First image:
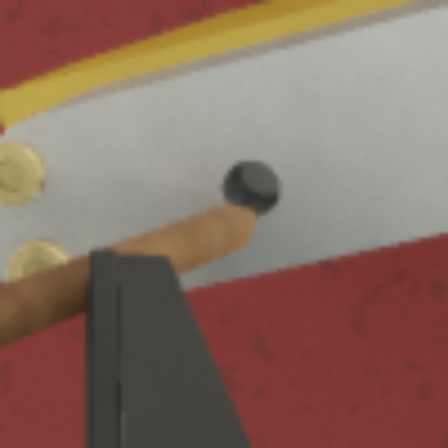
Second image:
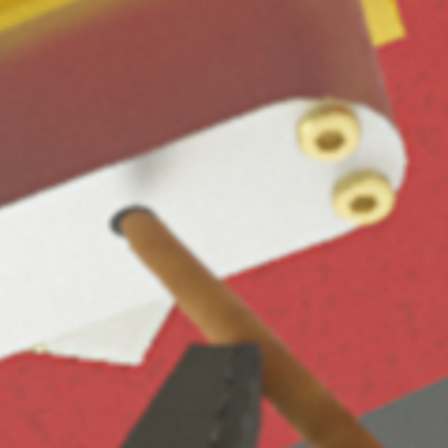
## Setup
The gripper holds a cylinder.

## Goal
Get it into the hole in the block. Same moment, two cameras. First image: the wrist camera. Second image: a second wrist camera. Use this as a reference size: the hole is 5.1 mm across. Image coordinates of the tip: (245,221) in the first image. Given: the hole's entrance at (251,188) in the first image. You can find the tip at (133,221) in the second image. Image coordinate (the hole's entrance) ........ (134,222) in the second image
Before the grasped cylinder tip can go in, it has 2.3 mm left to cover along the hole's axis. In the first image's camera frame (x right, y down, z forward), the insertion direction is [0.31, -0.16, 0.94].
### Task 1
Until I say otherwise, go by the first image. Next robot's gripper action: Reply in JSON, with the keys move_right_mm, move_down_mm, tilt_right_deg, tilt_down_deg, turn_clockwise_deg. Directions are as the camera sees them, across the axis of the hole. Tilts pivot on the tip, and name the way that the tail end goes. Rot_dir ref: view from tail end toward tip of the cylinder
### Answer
{"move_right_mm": 0.1, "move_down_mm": -2.6, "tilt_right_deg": 26, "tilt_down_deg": -5, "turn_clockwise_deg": 0}
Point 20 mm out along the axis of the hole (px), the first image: (220,228)
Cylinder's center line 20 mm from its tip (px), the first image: (105,275)
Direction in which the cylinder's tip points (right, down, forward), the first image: [0.70, -0.21, 0.68]
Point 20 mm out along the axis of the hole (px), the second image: (152,391)
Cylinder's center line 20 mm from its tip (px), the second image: (250,345)
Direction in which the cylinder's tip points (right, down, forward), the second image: [-0.56, -0.56, 0.61]
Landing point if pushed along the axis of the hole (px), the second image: (131,204)
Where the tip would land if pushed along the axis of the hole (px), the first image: (249,217)
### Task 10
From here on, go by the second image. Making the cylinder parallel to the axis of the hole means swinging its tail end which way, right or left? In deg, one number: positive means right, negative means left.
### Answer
-26
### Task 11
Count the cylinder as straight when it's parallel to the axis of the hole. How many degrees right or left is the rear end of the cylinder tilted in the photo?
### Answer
26° right.
